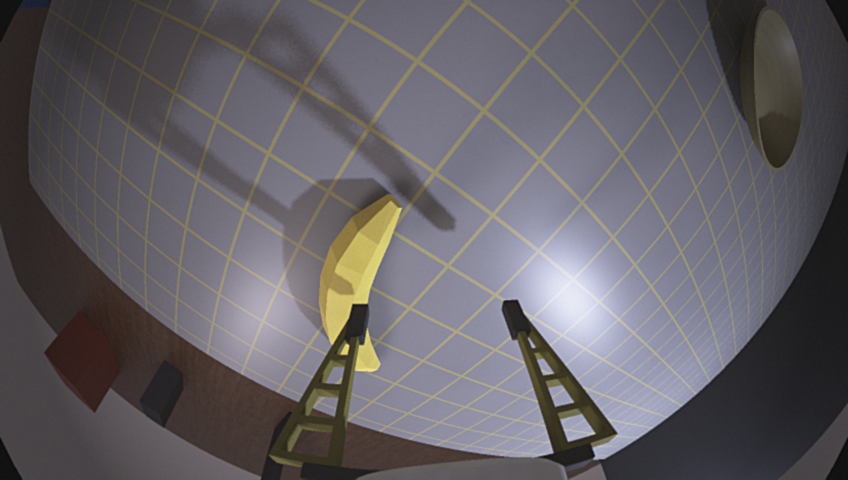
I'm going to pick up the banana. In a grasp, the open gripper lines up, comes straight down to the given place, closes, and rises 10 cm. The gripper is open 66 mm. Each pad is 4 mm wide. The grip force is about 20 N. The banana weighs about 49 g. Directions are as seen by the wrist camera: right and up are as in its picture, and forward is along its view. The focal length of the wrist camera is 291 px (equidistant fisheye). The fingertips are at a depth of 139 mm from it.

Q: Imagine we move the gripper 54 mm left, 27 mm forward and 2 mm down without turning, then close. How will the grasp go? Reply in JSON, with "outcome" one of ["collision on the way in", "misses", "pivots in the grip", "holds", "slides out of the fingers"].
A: {"outcome": "holds"}
